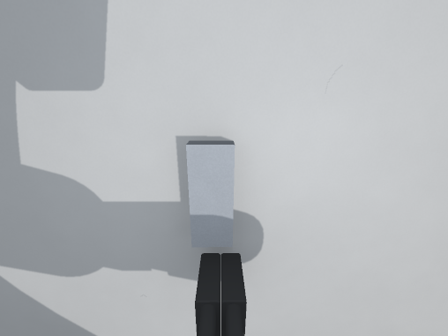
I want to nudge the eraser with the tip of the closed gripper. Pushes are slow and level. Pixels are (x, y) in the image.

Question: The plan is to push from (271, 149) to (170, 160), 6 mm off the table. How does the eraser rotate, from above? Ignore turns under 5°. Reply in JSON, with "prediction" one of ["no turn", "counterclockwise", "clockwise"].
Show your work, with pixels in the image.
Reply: In the image, it goes mostly left.
The center of mass is at (211, 195).
The push's line passes above the center of mass.
Pushing left, above the center of mass, turns it counterclockwise.
Answer: {"prediction": "counterclockwise"}
